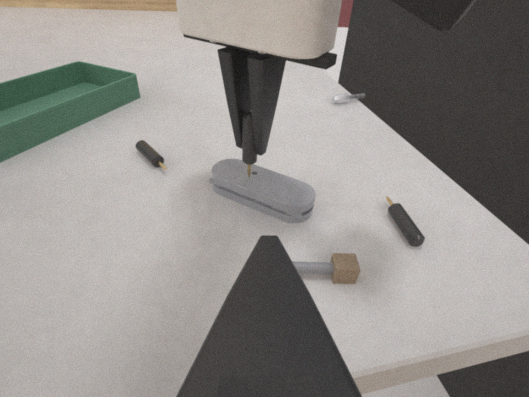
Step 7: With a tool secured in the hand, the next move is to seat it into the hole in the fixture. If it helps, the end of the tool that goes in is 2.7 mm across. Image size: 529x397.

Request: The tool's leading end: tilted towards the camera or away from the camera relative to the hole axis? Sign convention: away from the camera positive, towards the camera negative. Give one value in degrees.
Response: 0
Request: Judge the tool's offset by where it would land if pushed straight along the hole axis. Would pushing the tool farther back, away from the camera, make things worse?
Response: No
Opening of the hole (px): (254, 173)
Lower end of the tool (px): (249, 177)
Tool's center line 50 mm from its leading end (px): (250, 118)
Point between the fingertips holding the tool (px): (250, 150)
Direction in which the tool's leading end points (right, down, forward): [-0.06, 0.79, 0.61]
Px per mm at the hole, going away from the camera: 0.7
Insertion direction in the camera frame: [-0.06, 0.79, 0.61]
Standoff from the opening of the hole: 0.2 mm
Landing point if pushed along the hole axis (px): (249, 177)
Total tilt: 0°
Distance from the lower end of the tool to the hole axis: 8.5 mm
